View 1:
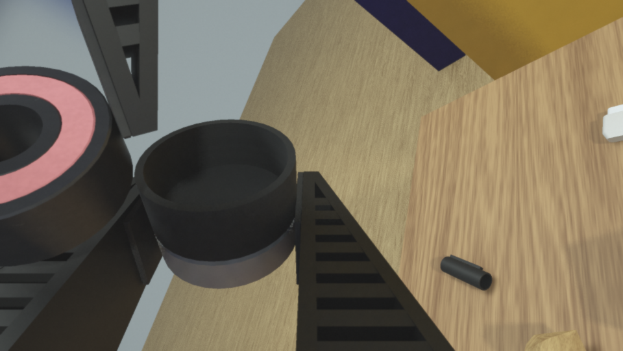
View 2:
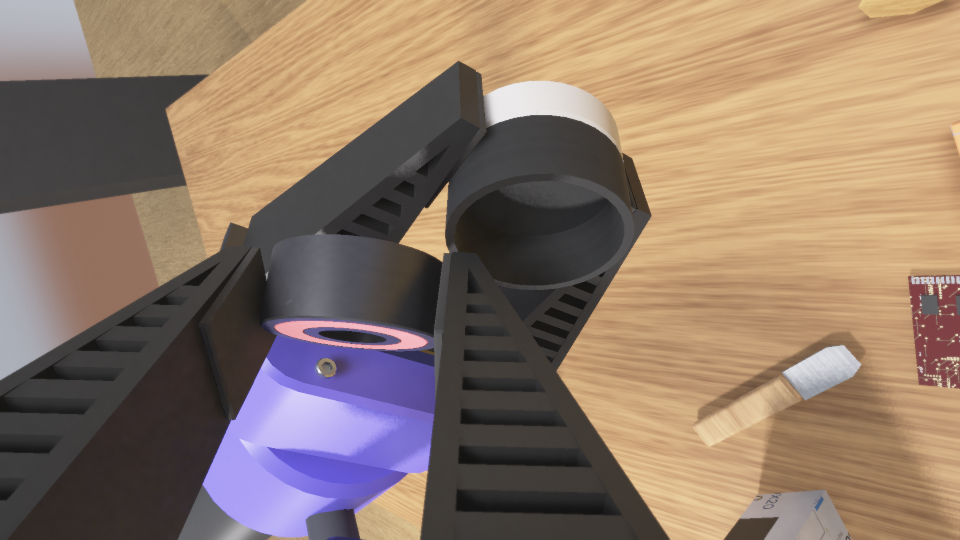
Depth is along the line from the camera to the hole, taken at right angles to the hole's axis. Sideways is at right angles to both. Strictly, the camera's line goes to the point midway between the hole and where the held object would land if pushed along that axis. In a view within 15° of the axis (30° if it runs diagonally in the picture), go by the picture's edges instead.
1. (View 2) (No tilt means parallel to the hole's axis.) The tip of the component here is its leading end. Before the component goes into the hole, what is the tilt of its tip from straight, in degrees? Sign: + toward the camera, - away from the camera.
+18°
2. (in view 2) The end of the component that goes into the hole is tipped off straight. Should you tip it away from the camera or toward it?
away
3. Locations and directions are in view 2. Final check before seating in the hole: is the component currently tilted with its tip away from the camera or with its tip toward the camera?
It is tilted with its tip 18° toward the camera.
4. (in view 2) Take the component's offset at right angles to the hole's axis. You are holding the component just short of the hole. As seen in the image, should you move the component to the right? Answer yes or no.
Yes
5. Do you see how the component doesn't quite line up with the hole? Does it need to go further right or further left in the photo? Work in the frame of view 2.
It needs to go further right.
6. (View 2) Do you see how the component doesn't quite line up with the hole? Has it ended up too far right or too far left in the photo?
It's ended up too far left.
